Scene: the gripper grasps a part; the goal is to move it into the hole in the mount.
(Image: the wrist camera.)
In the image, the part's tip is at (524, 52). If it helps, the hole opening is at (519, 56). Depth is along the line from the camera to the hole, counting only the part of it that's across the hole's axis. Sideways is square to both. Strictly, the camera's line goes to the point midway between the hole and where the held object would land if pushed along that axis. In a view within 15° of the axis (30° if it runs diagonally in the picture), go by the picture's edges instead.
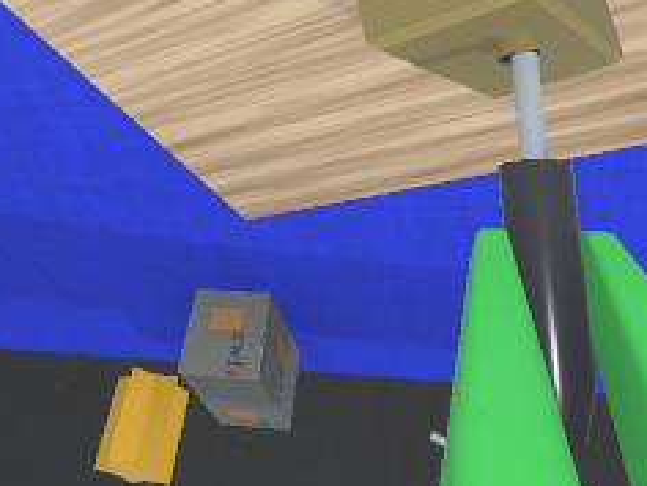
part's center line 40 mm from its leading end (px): (549, 324)
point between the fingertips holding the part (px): (538, 245)
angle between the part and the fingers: 32°
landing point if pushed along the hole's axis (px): (523, 50)
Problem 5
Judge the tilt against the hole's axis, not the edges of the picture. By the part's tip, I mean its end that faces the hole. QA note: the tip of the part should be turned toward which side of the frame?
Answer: Left
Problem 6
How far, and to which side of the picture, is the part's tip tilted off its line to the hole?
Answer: 9° to the right
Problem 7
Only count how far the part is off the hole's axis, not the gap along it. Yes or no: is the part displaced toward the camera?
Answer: Yes
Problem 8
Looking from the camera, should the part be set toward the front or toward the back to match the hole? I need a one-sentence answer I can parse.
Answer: It should be set toward the back.
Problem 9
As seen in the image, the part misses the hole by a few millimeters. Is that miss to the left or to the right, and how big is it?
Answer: To the right, 0.9 mm
